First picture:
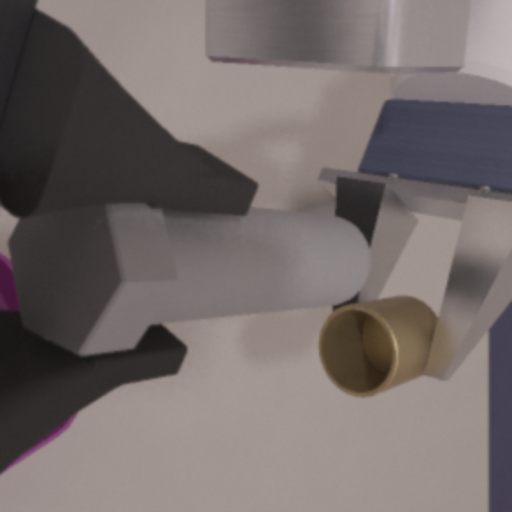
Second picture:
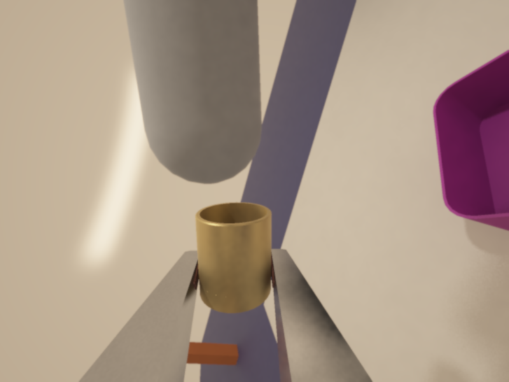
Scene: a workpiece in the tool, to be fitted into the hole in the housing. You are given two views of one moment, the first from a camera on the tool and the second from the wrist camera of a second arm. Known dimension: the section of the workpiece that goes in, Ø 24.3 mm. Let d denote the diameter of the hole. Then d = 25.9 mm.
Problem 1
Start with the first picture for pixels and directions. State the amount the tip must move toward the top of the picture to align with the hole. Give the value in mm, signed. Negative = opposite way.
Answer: -26.6
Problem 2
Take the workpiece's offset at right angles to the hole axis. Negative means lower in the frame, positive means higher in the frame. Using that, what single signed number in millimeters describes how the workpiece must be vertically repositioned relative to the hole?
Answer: -26.6 mm
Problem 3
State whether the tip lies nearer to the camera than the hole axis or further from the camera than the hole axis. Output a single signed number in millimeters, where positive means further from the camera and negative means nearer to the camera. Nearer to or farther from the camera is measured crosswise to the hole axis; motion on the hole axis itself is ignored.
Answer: -14.5
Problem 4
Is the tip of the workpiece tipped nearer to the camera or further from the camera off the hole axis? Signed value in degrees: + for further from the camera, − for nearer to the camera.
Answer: 3.3
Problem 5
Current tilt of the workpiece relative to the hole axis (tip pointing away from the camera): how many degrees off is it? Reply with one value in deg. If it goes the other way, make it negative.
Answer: 3.3
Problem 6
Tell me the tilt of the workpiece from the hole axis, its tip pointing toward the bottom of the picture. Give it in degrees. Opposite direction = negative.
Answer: 2.3
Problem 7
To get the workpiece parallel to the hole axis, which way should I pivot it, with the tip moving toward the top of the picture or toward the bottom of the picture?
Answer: Up
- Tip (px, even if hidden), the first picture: x=347, y=260
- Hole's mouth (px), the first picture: x=355, y=351
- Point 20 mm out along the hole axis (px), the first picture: x=318, y=362
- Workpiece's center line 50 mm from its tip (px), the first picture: x=233, y=260
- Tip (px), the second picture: x=211, y=181
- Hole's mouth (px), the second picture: x=233, y=211
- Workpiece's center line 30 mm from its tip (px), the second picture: x=197, y=33
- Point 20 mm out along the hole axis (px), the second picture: x=232, y=159
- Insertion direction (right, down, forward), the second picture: [0.01, 0.98, 0.18]
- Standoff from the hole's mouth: 16.7 mm
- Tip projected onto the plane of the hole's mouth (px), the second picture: x=214, y=248
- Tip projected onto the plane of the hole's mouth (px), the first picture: x=377, y=257
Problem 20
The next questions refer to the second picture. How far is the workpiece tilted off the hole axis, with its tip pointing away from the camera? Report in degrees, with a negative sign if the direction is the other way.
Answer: 3.1
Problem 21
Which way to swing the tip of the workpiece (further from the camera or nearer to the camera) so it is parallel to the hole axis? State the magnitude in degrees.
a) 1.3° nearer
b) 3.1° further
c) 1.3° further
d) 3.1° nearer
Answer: d
